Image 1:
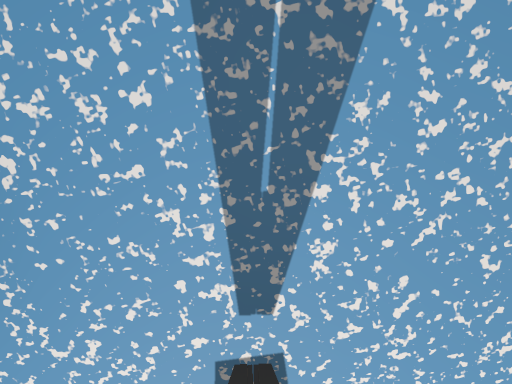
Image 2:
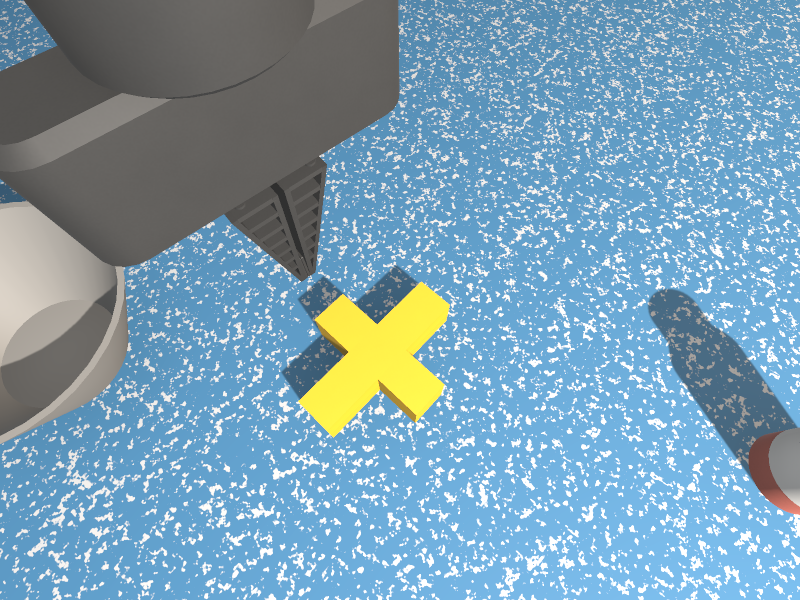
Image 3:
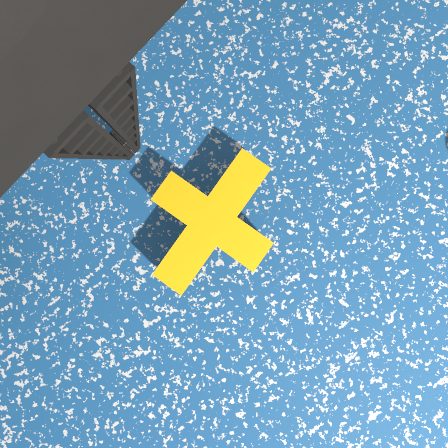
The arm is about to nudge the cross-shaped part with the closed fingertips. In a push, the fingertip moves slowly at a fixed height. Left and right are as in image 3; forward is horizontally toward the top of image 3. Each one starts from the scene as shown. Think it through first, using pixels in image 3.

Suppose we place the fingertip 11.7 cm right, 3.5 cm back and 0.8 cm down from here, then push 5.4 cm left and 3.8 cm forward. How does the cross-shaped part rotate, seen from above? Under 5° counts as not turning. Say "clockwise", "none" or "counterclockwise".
Center of mass: [212, 222]
Path: [307, 203] to [226, 147]
Looking along the push, its line passes 4.7 cm right of the center of mass.
Pushing on the right turns it counterclockwise.
Answer: counterclockwise

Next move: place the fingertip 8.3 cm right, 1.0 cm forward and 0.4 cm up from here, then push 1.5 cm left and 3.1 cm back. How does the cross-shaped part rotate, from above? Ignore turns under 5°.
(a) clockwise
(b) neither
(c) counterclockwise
Center of mass: [212, 222]
Path: [257, 131] to [234, 179]
Looking along the push, its line passes 0.1 cm left of the center of mass.
That leaves almost no lever to turn it.
Answer: b

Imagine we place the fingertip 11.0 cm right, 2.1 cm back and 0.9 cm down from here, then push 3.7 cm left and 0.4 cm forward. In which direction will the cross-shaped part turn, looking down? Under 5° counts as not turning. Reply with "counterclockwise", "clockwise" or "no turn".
Center of mass: [212, 222]
Path: [295, 183] to [240, 177]
Looking along the push, its line passes 3.2 cm right of the center of mass.
Pushing on the right turns it counterclockwise.
Answer: counterclockwise

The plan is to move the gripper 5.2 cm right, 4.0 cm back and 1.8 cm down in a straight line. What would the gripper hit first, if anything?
Path of the gripper's tip: [128, 148] to [210, 212]
Height above the table: 1.4 cm to -0.4 cm
After 2.7 cm, a finger hits the cross-shaped part at [171, 170].
Answer: The cross-shaped part

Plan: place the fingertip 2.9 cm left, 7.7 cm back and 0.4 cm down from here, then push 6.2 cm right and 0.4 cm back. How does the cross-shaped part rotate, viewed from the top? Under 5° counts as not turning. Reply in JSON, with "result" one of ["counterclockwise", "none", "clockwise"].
Center of mass: [212, 222]
Path: [84, 266] to [179, 271]
Looking along the push, its line passes 3.3 cm right of the center of mass.
Pushing on the right turns it counterclockwise.
Answer: {"result": "counterclockwise"}
